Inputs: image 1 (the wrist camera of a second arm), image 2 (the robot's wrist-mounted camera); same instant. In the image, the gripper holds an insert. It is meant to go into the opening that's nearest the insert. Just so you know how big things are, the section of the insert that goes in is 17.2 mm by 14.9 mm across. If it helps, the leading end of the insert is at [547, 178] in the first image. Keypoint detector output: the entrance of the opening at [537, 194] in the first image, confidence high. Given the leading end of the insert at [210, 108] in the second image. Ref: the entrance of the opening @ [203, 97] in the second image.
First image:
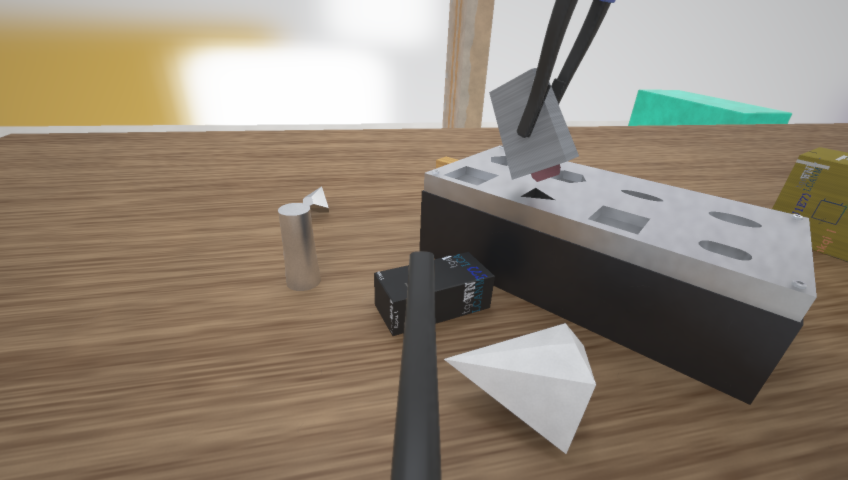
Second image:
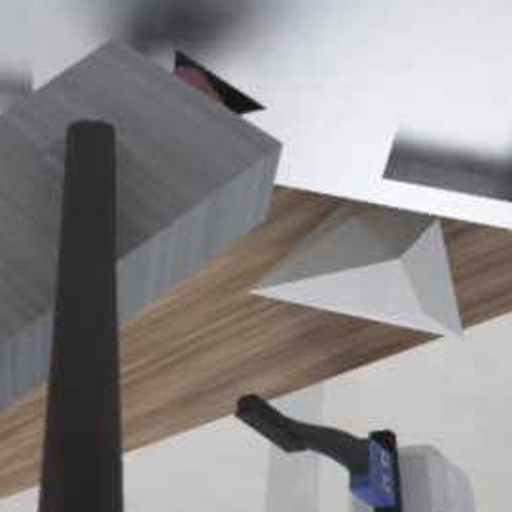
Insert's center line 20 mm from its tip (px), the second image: [132, 163]
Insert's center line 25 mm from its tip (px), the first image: [534, 138]

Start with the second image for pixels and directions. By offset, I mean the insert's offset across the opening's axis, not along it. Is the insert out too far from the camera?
No

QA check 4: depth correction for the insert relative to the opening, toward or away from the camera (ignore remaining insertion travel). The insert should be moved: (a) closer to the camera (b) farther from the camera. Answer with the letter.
b
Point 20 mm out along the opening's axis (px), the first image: [543, 162]
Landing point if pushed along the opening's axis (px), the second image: [217, 75]
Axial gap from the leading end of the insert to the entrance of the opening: 9.6 mm
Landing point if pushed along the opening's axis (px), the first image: [544, 192]

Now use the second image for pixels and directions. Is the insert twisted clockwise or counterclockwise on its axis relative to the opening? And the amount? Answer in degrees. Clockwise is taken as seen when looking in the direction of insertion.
1° clockwise

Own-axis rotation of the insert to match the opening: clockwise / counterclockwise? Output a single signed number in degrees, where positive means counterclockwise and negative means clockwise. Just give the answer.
1

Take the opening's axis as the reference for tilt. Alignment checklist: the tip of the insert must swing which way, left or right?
left
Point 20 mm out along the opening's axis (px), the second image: [186, 172]

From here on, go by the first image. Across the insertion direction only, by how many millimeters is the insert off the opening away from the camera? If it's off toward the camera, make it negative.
+4.9 mm
